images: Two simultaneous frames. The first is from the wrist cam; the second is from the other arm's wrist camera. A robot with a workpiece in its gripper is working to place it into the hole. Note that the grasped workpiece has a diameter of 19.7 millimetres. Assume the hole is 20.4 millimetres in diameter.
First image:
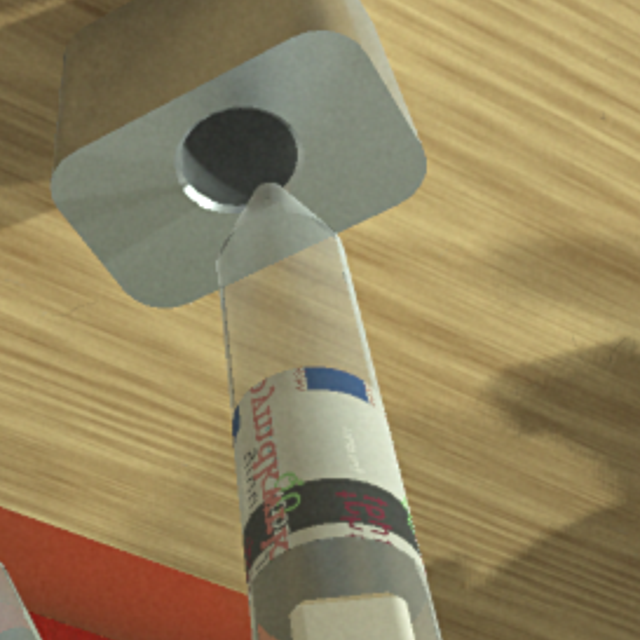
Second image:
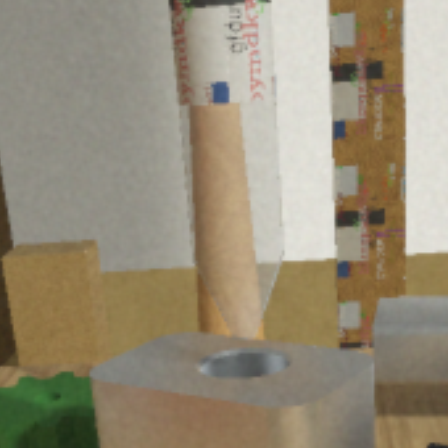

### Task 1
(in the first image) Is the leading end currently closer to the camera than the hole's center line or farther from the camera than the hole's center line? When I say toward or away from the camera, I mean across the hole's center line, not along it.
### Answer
farther
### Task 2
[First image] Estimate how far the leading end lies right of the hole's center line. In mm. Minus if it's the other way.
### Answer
+4.1
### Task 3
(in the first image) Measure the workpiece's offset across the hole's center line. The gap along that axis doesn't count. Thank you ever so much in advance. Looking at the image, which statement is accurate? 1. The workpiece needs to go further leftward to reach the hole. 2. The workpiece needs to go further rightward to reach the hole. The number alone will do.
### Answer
1
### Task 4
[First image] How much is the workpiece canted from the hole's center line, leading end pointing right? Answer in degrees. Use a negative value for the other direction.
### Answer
0
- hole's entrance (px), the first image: (239, 161)
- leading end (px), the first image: (269, 194)
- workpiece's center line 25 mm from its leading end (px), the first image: (286, 295)
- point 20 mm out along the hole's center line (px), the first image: (250, 234)
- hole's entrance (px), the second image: (244, 362)
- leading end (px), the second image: (244, 336)
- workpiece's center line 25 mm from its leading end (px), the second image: (236, 222)
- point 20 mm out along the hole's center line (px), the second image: (238, 275)
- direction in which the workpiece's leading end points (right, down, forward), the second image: [0.08, 0.91, 0.42]
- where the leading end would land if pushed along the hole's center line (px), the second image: (246, 368)
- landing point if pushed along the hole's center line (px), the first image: (264, 168)
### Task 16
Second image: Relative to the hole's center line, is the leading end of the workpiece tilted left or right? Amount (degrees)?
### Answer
0°
